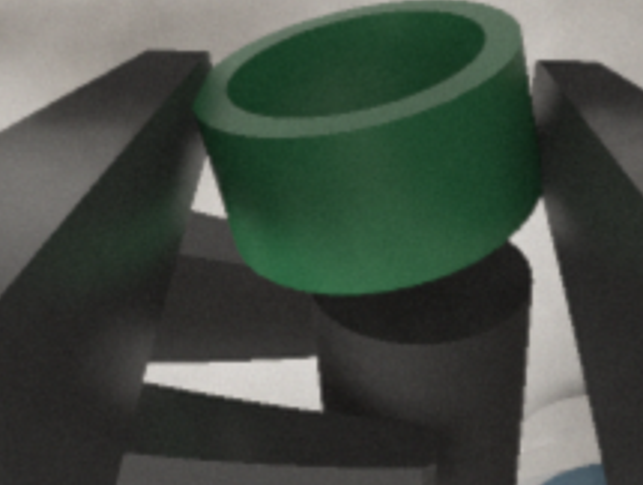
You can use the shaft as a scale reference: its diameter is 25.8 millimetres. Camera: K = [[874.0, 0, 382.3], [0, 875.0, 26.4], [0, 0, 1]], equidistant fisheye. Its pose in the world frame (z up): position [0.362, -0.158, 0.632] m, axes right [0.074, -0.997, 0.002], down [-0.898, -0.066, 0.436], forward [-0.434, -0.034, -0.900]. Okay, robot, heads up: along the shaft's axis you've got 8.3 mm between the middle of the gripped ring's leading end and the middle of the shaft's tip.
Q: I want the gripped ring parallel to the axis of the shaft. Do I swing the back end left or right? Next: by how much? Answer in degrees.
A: Right, 10°

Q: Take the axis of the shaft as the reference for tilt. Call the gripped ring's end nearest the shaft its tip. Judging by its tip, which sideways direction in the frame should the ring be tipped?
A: Left

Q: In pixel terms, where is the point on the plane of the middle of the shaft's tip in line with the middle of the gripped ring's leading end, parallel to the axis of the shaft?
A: (389, 260)

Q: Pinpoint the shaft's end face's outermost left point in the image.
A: (309, 276)

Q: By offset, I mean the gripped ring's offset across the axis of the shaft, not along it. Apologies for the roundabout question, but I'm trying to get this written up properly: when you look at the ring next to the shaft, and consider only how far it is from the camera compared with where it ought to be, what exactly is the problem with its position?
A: It's too far from the camera

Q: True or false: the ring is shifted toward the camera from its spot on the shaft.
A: False

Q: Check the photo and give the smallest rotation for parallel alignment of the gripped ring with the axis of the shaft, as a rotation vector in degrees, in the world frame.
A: [-1, 0, -10]

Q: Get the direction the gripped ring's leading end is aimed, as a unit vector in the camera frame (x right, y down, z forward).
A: [0.20, 0.93, 0.32]

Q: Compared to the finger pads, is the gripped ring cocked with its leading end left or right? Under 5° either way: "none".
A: Right

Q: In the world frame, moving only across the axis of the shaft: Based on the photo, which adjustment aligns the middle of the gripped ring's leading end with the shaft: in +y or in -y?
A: -y

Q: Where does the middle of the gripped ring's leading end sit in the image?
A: (387, 200)

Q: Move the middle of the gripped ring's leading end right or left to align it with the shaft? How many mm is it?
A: Right, 3.6 mm

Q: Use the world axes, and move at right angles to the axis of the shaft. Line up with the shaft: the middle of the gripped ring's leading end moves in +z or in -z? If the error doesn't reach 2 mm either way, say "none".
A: +z

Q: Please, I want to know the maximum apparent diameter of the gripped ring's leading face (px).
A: 313 px

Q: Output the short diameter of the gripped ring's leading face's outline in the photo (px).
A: 157 px

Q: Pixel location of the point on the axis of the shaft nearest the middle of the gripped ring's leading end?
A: (420, 213)

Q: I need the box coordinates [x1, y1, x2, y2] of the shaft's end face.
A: [309, 217, 533, 344]

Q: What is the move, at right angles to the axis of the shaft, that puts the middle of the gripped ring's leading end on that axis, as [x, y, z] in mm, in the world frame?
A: [0.8, -3.6, 3.1]

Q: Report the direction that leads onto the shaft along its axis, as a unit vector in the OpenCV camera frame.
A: [0.03, 0.95, 0.32]

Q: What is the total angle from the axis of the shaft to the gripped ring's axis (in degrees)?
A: 10°

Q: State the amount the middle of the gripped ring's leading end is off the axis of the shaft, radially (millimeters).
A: 4.8 mm
